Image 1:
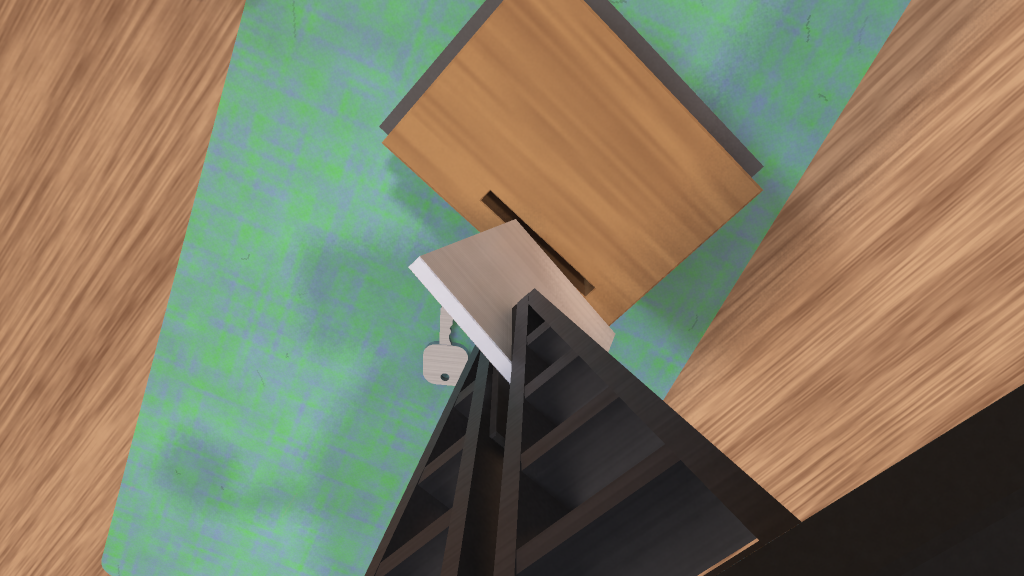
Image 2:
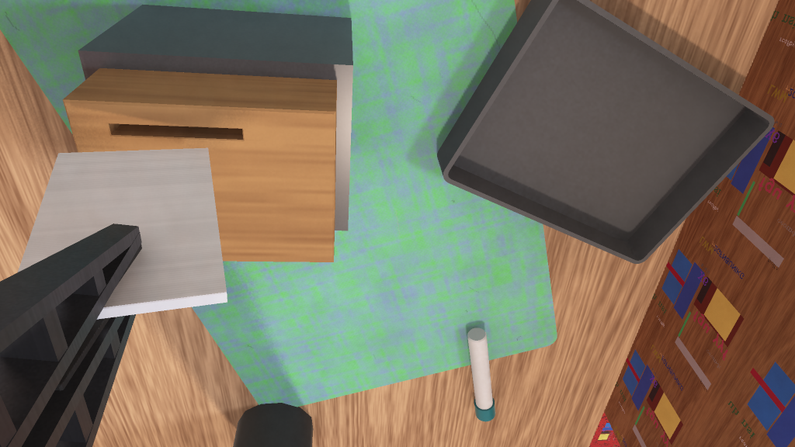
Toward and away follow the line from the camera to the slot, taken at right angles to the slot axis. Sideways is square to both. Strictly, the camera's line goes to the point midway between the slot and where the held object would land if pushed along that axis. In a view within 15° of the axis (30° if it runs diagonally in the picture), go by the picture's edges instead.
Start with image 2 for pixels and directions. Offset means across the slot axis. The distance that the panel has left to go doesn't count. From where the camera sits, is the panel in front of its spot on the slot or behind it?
behind
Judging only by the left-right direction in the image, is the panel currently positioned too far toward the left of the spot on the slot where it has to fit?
Yes
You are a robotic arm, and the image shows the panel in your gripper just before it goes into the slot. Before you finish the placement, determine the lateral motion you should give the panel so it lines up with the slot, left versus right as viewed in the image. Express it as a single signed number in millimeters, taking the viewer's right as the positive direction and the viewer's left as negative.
+5.5 mm
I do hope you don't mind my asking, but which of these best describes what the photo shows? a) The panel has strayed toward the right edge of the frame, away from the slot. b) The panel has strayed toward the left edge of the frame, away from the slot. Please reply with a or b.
b
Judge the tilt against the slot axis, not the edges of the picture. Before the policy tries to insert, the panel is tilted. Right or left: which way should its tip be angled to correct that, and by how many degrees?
Right, 12 degrees
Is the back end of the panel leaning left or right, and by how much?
Right, 12°
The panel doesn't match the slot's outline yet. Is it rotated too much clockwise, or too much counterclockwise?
It's rotated too much clockwise.
